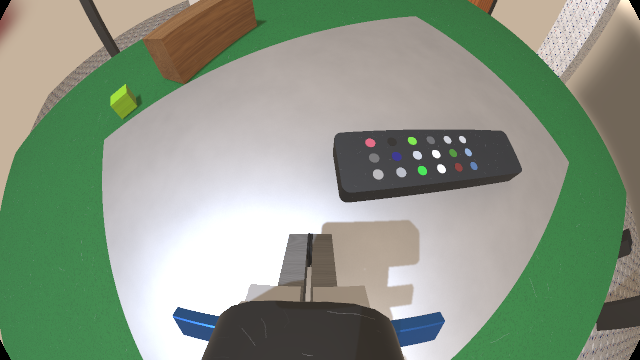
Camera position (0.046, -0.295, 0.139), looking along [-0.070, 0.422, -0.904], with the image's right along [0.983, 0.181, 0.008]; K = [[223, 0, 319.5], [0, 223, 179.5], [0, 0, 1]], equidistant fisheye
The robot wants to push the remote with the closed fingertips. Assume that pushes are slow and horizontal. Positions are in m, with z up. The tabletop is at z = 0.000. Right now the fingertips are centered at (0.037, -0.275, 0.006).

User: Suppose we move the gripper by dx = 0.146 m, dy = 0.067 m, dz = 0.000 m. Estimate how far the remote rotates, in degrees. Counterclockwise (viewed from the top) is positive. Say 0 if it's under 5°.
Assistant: 0

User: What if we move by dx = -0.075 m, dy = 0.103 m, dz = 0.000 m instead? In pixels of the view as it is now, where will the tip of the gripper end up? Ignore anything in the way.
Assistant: (249, 102)

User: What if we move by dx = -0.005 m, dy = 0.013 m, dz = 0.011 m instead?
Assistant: (306, 216)

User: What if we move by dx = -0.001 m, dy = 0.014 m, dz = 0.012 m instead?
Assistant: (313, 214)
